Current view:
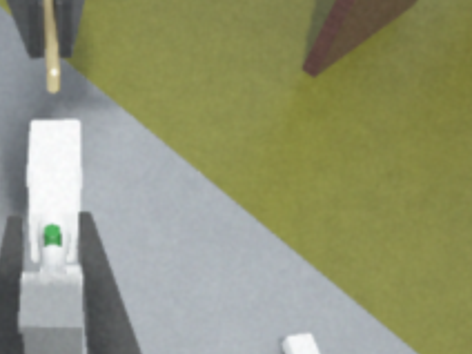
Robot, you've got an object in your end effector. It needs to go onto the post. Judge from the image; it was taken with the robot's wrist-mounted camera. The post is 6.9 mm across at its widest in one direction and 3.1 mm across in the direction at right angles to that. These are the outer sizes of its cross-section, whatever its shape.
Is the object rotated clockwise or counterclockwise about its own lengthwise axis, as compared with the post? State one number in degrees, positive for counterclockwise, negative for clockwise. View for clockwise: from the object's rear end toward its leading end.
1
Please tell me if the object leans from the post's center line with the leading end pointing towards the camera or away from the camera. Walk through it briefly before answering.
If it were straight, the object would be seen about 42° from end-on
It's seen about 40° from end-on
Its rear end leans 42 - 40 = 2° towards the camera, so its leading end points away from the camera
Final answer: Away
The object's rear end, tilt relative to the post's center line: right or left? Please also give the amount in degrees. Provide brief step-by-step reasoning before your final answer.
Leading end at (55, 145)
30 mm back along its center line: (53, 252)
If it were straight, that would be at (64, 255)
The difference has a component of 10.4 px left
At about 5.53 px/mm, that's 10.4 / 5.53 = 1.9 mm
Its rear end leans asin(1.9 / 30) = 4° that way, so its leading end points right
Final answer: Left, 4 degrees
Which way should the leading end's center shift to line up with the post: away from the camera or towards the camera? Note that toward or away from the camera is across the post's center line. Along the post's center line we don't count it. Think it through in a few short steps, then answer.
Leading end at (55, 145), post at (54, 83)
Gap along the axis ≈ 27.2 mm
Pushed straight on, it lands at (50, 71)
Its miss has a component of 12.5 px towards the camera
Scale that way ≈ 3.35 px/mm
Offset = 12.5 / 3.35 = 3.7 mm
Final answer: Away
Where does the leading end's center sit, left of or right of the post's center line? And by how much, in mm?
Left, 0.7 mm
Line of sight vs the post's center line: 36 degrees
